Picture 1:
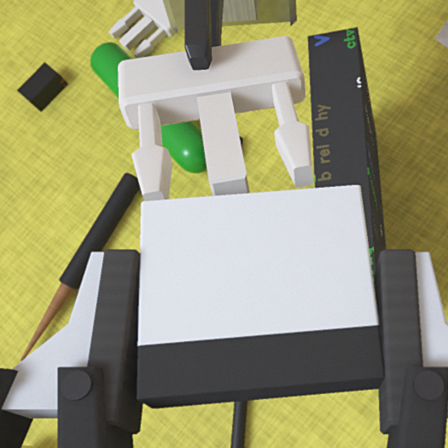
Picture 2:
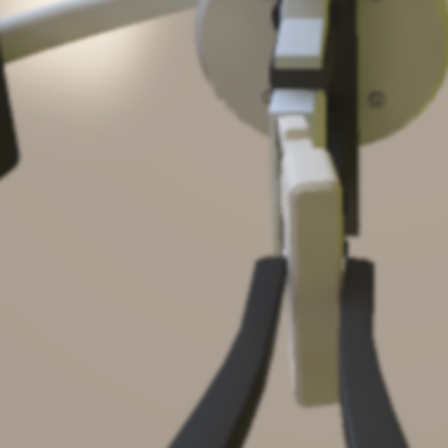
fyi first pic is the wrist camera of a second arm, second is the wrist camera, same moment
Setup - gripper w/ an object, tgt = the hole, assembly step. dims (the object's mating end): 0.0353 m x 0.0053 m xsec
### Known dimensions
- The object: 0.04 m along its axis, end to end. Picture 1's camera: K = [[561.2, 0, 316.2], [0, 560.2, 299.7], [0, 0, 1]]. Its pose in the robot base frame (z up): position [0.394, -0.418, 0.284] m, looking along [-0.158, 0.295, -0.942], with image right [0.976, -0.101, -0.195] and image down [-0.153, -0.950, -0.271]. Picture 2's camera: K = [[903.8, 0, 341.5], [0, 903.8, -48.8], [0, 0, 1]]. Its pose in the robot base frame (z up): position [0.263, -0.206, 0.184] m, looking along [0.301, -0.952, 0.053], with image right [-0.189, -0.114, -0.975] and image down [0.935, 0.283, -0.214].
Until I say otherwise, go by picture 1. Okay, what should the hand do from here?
Swing the object's rear end 6° right and 13° toward the camera, pivoting on its leading end. Move the object 4.3 mm right and 1.0 mm toward the camera. Then guide it straight in.
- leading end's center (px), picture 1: (230, 189)
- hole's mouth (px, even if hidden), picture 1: (254, 206)
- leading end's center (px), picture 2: (293, 190)
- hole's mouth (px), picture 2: (294, 196)
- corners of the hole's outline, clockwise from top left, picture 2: (275, 117), (307, 118), (311, 271), (281, 271)
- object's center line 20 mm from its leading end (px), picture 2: (304, 238)
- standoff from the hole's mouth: 4.4 mm
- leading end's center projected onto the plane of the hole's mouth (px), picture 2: (296, 178)
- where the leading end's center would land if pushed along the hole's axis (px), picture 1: (231, 209)
